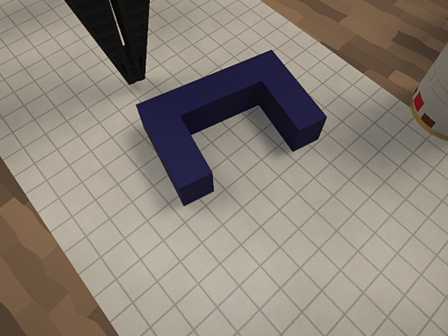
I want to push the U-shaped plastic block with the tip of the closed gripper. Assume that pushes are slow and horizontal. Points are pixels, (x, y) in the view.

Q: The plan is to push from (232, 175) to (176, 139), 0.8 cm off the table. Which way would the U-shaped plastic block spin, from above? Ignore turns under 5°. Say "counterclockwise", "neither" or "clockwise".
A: clockwise
